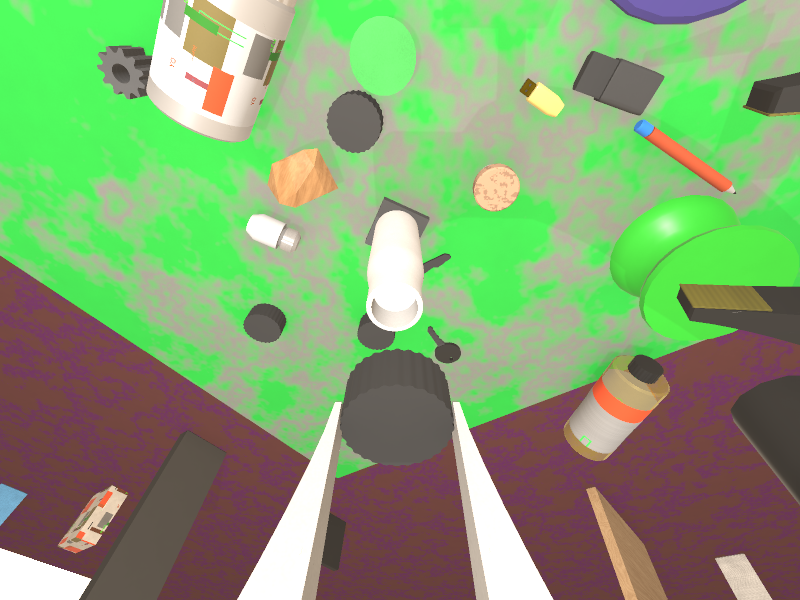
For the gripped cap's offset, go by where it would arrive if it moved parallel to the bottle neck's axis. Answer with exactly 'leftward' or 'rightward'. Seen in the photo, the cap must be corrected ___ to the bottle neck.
leftward
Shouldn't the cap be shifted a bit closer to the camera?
No
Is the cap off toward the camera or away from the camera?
toward the camera
